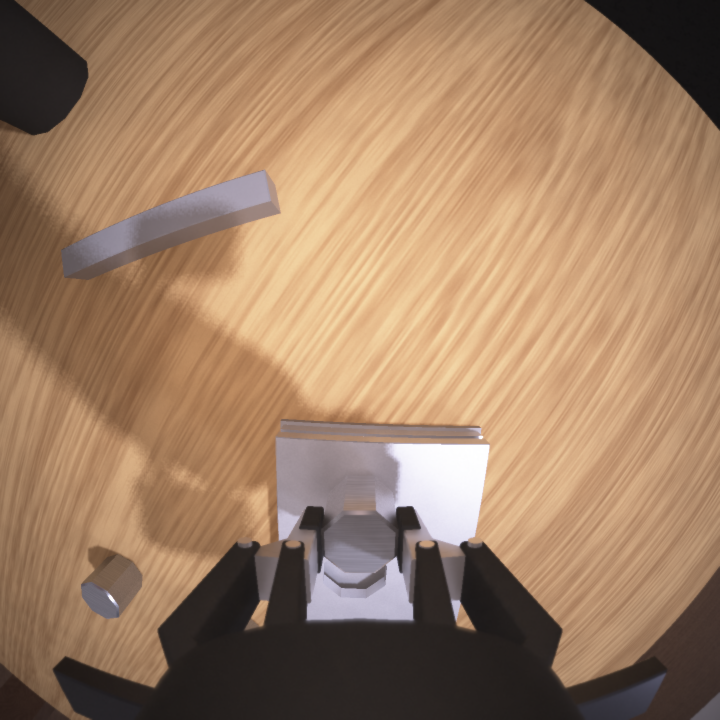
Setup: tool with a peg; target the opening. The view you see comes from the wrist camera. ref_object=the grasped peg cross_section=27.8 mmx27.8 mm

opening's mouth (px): (354, 575)
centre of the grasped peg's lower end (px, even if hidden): (361, 502)
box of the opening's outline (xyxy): [322, 550, 386, 598]
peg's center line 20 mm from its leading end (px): (360, 524)
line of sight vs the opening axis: 38.3°
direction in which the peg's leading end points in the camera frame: [0.02, -0.09, 1.00]
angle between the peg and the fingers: 5.3°
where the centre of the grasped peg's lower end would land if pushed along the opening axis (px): (361, 502)
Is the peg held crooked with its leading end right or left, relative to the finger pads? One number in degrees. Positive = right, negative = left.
0.9
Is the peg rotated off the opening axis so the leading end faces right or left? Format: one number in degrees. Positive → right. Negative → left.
0.9
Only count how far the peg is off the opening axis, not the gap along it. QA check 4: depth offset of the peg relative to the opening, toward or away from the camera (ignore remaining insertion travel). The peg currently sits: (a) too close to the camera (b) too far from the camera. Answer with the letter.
a
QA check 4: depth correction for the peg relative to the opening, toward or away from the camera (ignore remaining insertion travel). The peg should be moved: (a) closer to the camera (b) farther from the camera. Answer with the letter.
b
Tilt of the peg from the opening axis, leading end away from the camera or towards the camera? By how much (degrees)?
1.4° away
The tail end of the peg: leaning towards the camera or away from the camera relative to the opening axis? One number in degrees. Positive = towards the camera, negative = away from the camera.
1.4
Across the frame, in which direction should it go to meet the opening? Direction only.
left
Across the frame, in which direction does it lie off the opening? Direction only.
right
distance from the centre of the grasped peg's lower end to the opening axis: 42 mm
